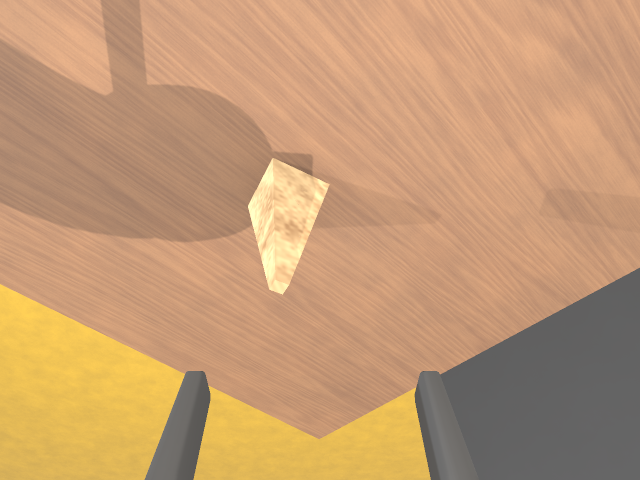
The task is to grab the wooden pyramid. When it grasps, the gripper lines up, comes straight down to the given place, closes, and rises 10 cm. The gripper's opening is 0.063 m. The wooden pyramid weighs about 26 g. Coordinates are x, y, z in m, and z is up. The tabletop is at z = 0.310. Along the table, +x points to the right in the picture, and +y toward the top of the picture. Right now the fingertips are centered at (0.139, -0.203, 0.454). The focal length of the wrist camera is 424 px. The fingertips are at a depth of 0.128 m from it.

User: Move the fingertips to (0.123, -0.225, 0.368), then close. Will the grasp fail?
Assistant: No.

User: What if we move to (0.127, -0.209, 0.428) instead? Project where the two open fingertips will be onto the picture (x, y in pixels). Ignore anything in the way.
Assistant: (193, 328) and (369, 329)

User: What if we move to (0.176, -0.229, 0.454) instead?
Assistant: (330, 427) and (516, 426)

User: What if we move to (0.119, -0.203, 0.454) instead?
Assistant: (139, 383) and (350, 383)

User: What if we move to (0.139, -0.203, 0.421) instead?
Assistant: (226, 304) and (400, 305)
